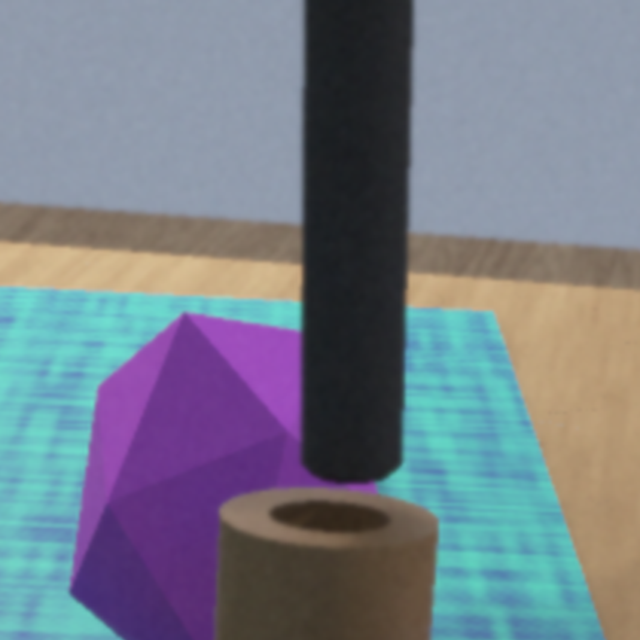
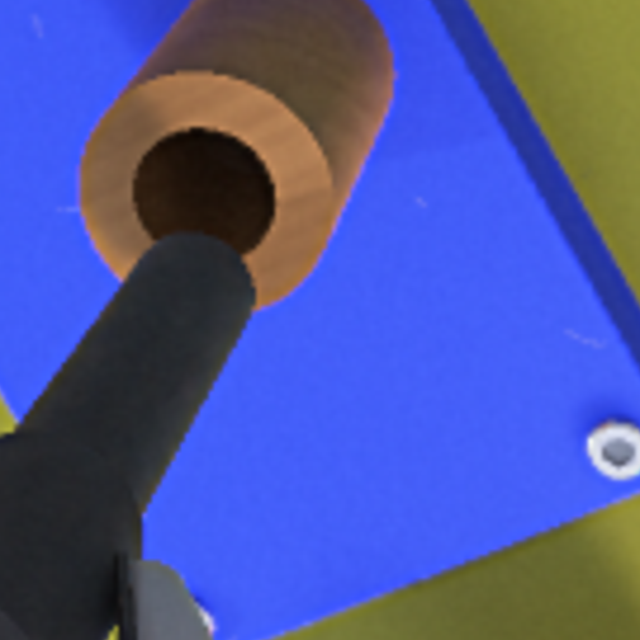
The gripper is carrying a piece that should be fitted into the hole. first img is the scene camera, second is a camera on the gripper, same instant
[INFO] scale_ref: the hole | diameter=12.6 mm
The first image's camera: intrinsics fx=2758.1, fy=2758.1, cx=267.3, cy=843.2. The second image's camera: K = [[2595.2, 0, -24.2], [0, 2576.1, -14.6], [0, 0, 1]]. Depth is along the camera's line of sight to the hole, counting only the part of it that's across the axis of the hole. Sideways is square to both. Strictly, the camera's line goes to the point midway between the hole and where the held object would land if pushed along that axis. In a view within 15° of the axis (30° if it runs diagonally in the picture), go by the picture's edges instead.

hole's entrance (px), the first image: x=329, y=516
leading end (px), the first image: x=351, y=471
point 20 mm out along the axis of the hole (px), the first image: x=341, y=322
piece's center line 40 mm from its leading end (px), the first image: x=357, y=82
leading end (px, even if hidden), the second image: x=195, y=289
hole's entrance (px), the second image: x=204, y=196
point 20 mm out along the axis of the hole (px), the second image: x=152, y=280
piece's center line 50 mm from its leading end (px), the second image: x=60, y=499
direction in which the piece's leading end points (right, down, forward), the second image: [0.26, -0.18, 0.95]
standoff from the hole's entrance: 3 mm
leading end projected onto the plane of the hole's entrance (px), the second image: x=202, y=276
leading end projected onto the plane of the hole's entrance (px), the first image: x=349, y=499
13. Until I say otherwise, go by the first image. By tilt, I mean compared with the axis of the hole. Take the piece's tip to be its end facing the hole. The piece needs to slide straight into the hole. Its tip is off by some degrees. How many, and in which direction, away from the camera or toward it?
4.5 degrees, away from the camera.
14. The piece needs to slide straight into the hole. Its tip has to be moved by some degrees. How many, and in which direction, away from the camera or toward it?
4.5 degrees, toward the camera.
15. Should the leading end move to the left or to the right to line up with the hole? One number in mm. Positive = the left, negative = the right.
+2
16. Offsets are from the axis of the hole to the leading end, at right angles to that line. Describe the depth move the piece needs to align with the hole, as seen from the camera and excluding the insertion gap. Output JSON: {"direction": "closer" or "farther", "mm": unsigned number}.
{"direction": "closer", "mm": 7}
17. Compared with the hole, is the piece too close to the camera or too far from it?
Too far
